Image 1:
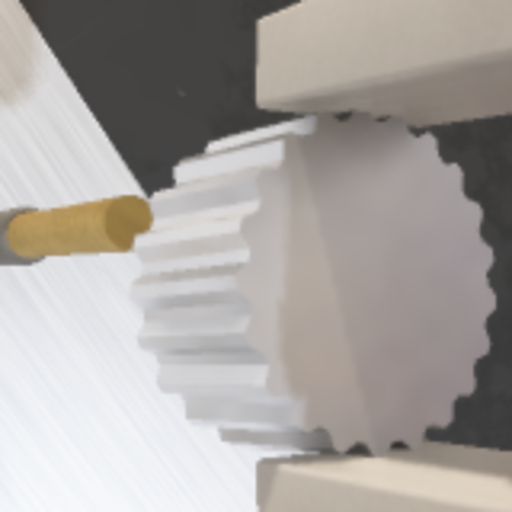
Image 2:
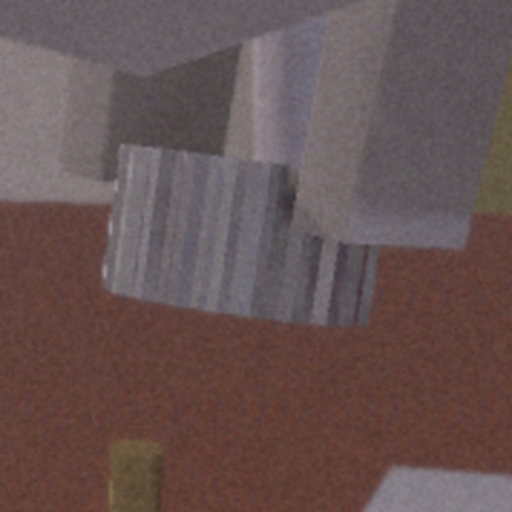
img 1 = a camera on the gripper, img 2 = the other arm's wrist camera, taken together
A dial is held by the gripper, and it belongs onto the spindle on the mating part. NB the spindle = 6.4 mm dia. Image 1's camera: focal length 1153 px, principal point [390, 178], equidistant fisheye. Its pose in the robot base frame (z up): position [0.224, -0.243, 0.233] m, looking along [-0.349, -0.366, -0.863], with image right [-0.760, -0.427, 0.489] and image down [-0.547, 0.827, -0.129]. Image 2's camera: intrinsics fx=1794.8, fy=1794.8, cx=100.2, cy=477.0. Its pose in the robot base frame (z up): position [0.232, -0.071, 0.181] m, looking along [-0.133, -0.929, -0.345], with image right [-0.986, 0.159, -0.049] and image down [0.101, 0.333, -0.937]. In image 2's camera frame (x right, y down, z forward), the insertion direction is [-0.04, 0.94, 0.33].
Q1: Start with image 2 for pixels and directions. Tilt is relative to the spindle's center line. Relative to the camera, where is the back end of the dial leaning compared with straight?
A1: Away from the camera
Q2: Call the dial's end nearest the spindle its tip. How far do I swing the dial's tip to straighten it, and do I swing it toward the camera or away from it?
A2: 10°, away from the camera
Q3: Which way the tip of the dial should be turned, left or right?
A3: It should be turned to the right.
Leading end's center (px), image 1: [265, 291]
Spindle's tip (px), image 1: [130, 223]
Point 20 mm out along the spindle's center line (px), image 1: [205, 214]
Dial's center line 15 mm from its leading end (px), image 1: [367, 281]
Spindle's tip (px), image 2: [137, 447]
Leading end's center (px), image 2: [234, 305]
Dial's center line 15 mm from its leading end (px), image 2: [253, 176]
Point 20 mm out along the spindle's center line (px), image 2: [146, 285]
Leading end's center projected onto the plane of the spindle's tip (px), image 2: [224, 453]
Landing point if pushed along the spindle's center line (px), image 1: [190, 289]
